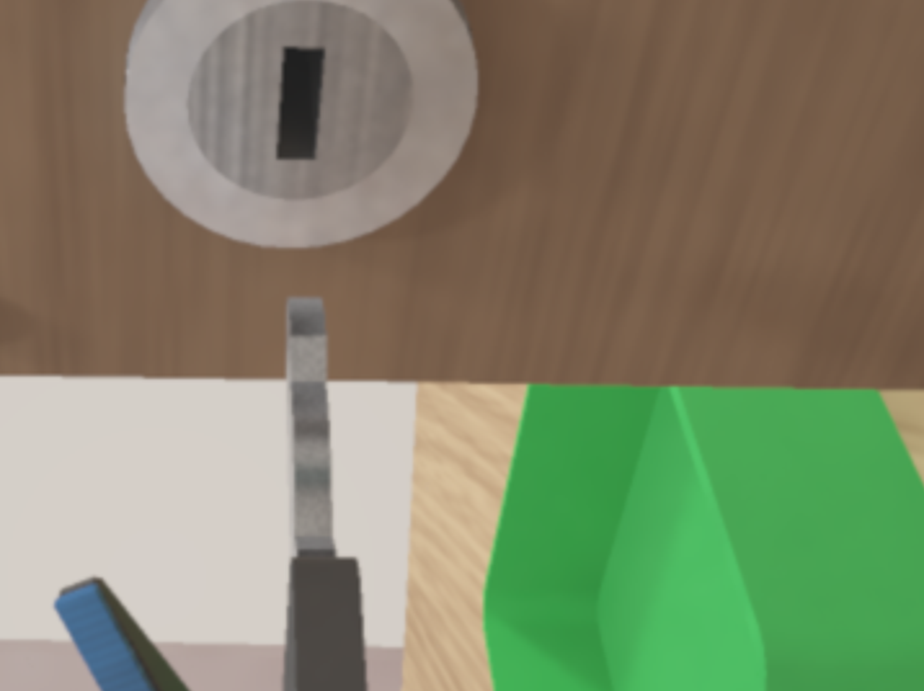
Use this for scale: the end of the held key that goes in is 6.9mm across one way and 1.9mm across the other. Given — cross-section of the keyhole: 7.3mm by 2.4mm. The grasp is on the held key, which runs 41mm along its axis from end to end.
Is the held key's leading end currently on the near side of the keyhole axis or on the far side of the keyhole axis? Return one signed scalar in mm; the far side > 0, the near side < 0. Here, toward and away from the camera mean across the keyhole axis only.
8.6
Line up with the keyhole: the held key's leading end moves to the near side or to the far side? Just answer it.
near side
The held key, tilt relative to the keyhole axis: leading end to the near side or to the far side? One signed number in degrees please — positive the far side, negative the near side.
-6
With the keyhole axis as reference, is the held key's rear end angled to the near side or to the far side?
far side
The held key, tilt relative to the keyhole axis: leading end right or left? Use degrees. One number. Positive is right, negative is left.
1
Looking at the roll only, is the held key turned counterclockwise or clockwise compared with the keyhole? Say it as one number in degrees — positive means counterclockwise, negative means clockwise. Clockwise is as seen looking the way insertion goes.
2
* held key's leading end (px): [303, 310]
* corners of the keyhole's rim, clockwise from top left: [282, 46], [325, 46], [315, 159], [275, 159]
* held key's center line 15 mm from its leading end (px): [310, 515]
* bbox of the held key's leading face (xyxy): [286, 297, 321, 323]
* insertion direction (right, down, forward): [0.03, -0.76, 0.65]
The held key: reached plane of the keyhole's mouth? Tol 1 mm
no
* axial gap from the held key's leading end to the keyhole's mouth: 7.7 mm
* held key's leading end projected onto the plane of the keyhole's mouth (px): [299, 229]
